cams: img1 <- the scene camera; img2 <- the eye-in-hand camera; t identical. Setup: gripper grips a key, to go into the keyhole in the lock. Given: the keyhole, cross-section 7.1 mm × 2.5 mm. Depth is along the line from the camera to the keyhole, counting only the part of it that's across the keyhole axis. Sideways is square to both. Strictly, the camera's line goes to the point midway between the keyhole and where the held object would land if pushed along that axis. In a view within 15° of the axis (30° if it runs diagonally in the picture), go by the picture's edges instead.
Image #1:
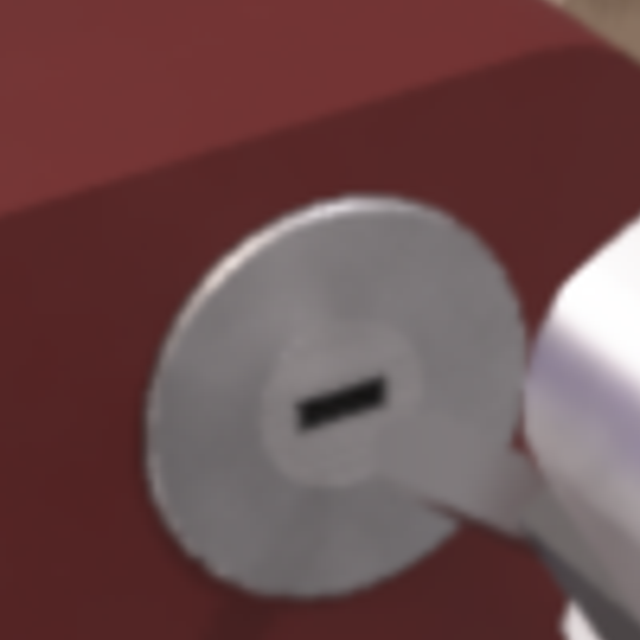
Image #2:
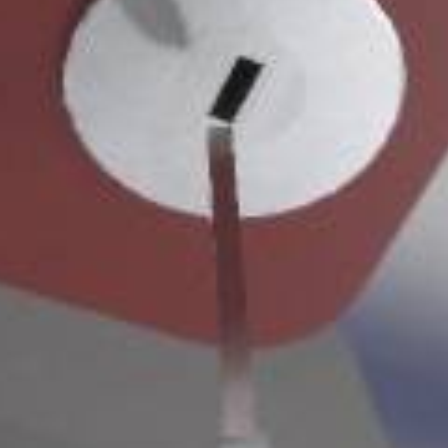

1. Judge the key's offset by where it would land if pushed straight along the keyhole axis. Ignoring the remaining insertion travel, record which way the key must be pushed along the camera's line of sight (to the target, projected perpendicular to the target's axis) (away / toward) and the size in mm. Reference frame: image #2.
Toward, 0.8 mm
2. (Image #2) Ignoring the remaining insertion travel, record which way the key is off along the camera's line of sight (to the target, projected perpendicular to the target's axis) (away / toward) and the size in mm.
Away, 0.8 mm
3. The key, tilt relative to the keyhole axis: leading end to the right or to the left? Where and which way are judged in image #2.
left
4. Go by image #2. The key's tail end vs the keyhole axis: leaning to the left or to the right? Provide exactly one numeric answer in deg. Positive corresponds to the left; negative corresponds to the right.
-4
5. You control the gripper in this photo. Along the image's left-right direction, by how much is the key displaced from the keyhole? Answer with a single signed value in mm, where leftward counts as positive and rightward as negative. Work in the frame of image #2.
+1.4 mm
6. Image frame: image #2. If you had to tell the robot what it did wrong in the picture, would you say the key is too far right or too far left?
I'd say it's too far left.
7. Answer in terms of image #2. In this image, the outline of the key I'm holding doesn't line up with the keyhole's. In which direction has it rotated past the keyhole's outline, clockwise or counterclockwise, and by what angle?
Counterclockwise, 25°.
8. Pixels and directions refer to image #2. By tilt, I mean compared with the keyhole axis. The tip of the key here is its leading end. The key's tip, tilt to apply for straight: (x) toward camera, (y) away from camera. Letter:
y
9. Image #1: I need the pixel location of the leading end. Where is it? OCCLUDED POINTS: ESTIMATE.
(391, 437)
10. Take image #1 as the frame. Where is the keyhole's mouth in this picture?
(341, 403)
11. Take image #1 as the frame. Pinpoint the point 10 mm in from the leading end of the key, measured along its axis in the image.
(466, 471)
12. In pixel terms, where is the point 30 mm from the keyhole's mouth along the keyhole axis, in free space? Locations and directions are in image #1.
(539, 565)
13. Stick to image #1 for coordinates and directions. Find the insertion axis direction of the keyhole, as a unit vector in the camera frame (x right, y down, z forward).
[-0.44, -0.43, 0.79]
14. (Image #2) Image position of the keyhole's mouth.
(235, 89)
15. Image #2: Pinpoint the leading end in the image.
(219, 134)
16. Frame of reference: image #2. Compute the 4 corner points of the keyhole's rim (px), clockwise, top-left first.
(239, 54), (265, 64), (232, 124), (206, 115)
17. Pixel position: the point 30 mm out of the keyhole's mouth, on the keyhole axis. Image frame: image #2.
(232, 350)
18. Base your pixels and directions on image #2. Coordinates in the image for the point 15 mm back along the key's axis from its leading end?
(229, 278)
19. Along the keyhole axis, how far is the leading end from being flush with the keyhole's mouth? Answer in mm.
5.2 mm
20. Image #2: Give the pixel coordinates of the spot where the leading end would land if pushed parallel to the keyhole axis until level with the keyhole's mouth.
(220, 96)
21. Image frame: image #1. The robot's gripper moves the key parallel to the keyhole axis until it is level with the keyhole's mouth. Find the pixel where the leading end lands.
(358, 410)
